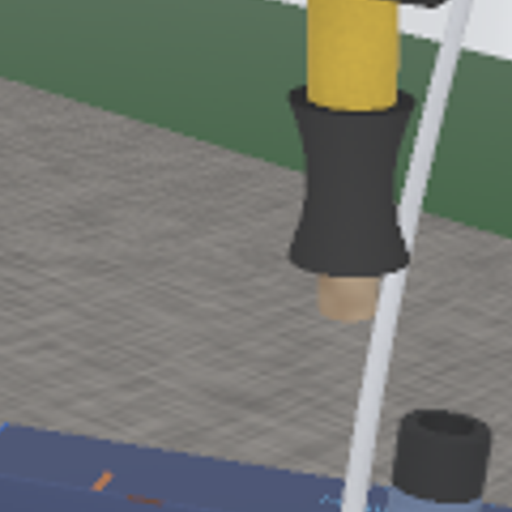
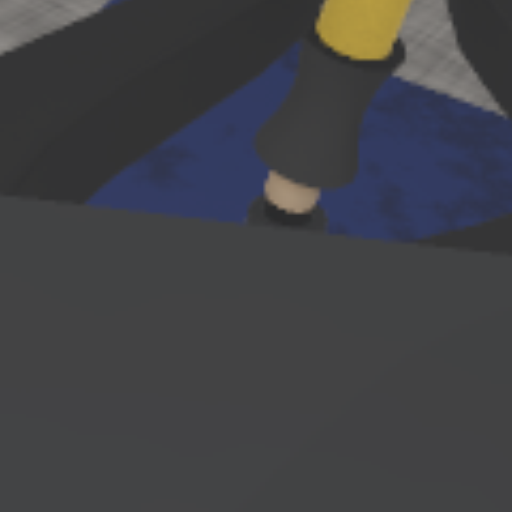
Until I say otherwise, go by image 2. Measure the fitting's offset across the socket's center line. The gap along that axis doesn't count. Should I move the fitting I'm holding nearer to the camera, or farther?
I should move it farther.

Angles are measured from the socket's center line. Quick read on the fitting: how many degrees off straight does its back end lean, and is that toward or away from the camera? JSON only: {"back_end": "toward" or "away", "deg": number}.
{"back_end": "toward", "deg": 3}

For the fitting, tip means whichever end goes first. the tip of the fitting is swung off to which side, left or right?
left
